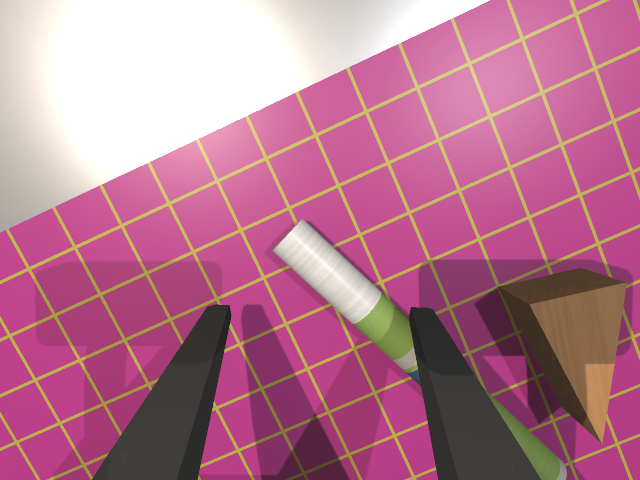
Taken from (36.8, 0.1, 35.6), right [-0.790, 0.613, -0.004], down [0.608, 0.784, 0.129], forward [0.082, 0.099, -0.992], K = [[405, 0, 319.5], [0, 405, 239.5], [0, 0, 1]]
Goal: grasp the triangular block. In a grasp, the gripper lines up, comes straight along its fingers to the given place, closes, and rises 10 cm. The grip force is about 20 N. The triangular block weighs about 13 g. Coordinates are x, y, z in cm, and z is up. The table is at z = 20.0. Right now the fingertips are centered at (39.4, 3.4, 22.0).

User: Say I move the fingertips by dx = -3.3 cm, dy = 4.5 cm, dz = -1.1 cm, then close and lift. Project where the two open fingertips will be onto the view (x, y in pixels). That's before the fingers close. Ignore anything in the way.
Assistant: (380, 339) and (545, 341)

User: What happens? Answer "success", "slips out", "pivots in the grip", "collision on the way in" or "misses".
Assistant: collision on the way in
